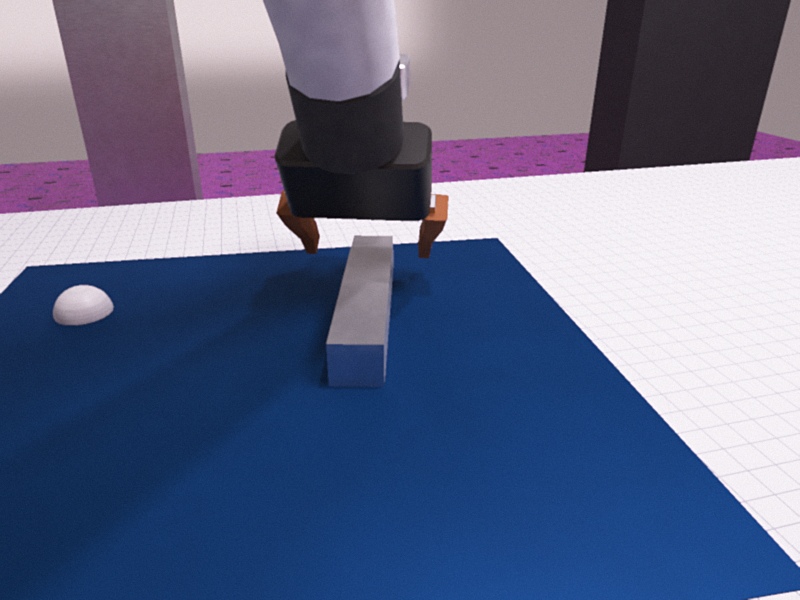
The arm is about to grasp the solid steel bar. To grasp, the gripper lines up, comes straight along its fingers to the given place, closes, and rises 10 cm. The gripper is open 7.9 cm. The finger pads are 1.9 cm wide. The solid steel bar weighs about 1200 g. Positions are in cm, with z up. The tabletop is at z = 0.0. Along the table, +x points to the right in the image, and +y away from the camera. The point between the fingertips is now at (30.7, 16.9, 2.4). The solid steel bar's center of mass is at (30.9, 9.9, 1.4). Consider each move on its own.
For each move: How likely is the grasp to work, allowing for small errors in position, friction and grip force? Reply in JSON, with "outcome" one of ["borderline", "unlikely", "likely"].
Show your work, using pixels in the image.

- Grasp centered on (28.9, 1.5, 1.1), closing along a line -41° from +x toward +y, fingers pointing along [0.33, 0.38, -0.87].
Open fingertips: (278, 344) and (376, 395)
Their height above the table: 1.1 cm
Way in: clear.
The fingers overlap it by 1.4 cm from their tips.
They meet a corner or a slope.
That's too steep for friction to hold.
Answer: {"outcome": "unlikely"}

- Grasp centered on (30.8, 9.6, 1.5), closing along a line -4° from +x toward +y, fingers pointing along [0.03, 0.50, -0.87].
Open fingertips: (307, 295) and (423, 299)
Their height above the table: 1.5 cm
Way in: clear.
The fingers overlap it by 2.0 cm from their tips.
Width at the pads: 3.2 cm
Once gripped, the pads press on it head-on.
Weight: about 1200 g
Center of mass: (366, 297)
The pads can hold that.
Answer: {"outcome": "likely"}

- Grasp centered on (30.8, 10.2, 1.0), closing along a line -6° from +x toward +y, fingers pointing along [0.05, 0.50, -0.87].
Open fingertips: (309, 297) and (423, 303)
Their height above the table: 1.0 cm
Way in: clear.
The fingers overlap it by 2.5 cm from their tips.
Width at the pads: 3.3 cm
Once gripped, the pads press on it about 5° from head-on.
Weight: about 1200 g
Center of mass: (366, 297)
The pads can hold that.
Answer: {"outcome": "likely"}
